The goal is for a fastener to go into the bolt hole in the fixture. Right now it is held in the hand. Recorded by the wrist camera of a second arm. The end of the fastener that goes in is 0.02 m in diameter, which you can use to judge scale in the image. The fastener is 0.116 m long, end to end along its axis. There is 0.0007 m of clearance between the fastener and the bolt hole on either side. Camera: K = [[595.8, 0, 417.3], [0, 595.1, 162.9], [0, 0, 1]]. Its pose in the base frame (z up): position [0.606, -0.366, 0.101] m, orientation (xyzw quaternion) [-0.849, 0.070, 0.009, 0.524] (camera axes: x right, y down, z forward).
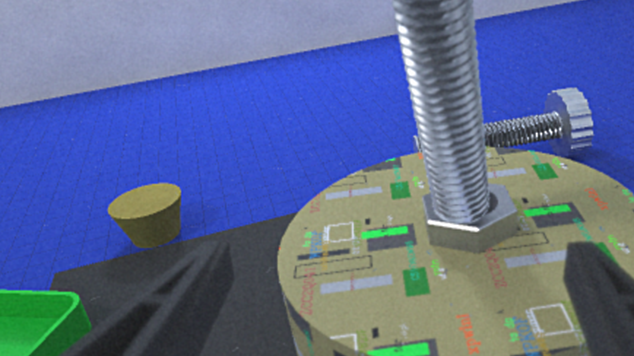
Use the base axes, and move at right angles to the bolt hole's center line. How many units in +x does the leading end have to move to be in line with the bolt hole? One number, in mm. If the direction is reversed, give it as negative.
3.2

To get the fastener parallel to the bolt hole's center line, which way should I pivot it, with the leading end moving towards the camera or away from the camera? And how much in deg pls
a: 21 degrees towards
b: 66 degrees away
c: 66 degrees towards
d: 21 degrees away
a

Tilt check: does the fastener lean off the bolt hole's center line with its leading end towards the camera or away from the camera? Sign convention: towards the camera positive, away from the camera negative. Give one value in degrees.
-21

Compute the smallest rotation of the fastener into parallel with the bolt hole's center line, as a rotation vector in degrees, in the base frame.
[-20, 6, 0]

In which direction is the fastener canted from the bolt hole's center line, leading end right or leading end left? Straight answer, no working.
Right

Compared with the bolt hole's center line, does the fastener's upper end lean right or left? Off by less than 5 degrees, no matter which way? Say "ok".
ok

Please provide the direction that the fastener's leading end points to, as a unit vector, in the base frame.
[0.10, 0.34, -0.93]

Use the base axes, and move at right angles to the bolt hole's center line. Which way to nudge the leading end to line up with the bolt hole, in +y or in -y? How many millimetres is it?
+y, 6.4 mm

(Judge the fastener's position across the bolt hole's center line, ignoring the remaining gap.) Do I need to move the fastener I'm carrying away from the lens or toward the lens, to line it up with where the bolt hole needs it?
I need to move it away from the lens.

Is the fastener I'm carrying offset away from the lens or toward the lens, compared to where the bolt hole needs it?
It's offset toward the lens.

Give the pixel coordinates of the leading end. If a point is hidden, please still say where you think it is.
(461, 203)

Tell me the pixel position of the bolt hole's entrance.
(467, 202)

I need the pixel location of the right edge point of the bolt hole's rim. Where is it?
(498, 200)

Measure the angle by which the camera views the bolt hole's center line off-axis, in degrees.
59 degrees

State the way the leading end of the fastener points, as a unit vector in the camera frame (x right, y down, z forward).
[0.14, 0.66, 0.73]

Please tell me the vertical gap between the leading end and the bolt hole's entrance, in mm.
3.8 mm

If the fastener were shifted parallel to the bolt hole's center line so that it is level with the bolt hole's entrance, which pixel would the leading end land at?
(462, 212)

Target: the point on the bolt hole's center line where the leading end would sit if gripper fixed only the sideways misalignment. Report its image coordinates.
(467, 193)
